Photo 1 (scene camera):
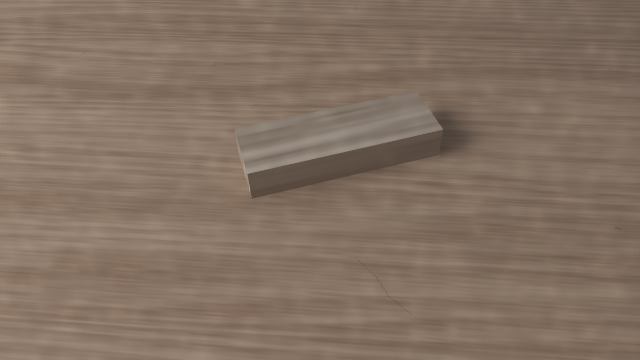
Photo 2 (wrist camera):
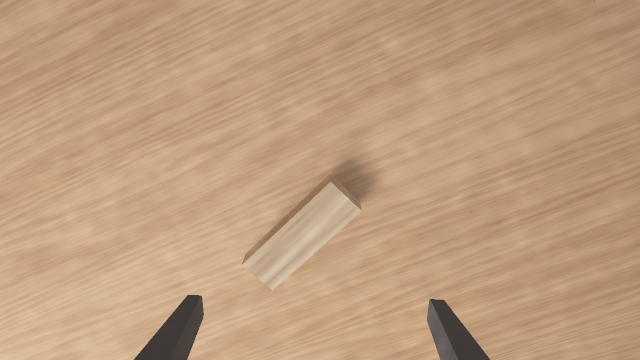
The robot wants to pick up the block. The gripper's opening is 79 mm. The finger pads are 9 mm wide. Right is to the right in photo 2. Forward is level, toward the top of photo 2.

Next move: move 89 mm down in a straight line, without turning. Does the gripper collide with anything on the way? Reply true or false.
true
